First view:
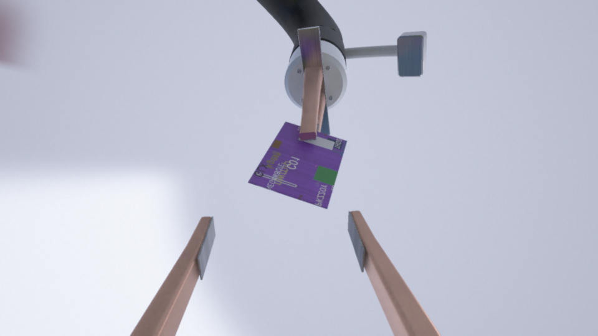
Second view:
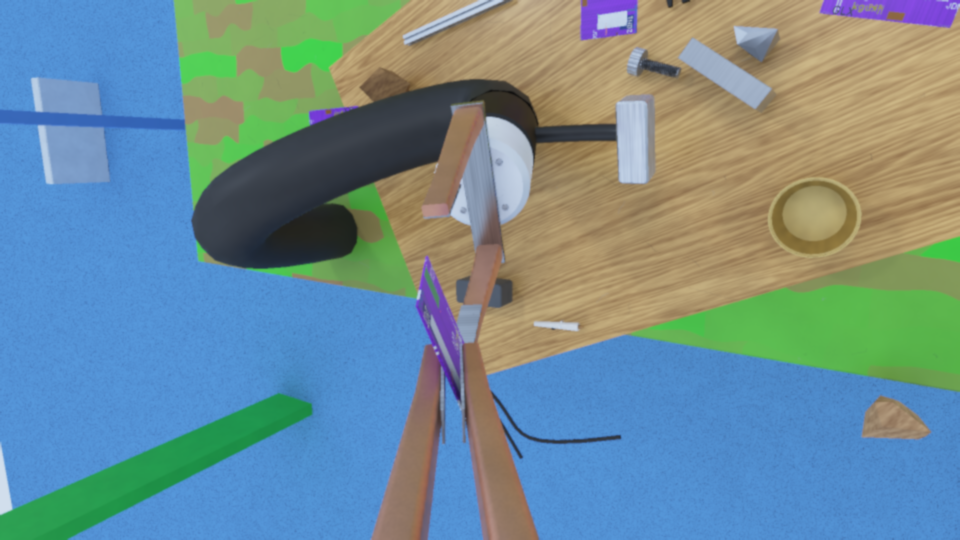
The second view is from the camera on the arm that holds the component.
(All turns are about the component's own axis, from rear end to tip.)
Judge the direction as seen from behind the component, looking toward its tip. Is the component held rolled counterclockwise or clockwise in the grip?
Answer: counterclockwise
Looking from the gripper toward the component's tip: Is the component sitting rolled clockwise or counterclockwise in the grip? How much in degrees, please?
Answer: counterclockwise, 20°
